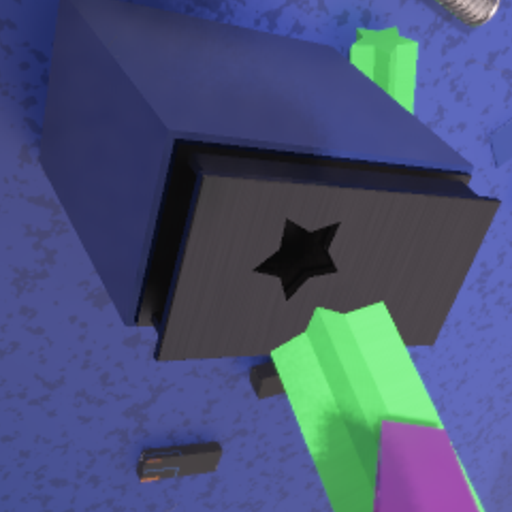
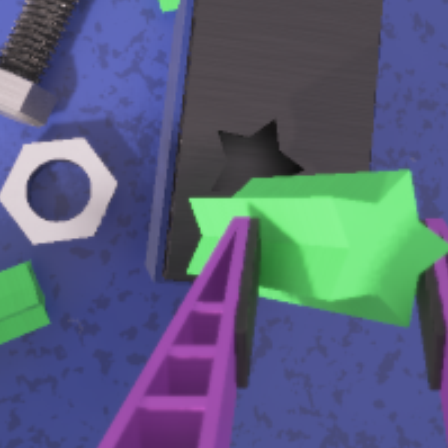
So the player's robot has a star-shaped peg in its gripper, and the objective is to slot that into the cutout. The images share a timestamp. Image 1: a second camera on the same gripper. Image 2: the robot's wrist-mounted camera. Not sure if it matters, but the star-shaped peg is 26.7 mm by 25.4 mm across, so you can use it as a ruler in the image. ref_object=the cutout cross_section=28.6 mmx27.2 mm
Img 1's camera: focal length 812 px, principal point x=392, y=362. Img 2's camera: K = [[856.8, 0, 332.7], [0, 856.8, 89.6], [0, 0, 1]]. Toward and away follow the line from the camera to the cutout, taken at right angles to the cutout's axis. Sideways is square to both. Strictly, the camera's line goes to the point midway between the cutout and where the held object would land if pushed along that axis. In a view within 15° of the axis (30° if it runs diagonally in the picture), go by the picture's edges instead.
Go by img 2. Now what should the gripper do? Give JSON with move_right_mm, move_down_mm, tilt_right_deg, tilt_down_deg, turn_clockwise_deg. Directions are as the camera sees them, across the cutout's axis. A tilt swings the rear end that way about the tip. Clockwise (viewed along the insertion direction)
{"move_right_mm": 12.0, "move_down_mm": -19.7, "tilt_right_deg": -17, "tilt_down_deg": -1, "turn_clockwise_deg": 4}
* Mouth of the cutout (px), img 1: x=301, y=257
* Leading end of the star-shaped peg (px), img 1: x=331, y=335
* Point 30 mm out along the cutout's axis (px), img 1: x=353, y=321
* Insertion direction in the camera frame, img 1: [-0.51, -0.62, 0.59]
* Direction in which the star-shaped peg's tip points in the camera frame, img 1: [-0.39, -0.83, 0.41]
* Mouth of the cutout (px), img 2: x=255, y=164
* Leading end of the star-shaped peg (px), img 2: x=233, y=235
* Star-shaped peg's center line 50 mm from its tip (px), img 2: x=347, y=244
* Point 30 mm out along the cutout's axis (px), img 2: x=272, y=157
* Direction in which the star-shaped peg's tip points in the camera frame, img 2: [-0.51, 0.11, 0.85]
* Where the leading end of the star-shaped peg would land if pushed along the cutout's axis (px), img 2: x=212, y=232
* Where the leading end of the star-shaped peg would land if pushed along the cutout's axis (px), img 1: x=244, y=221
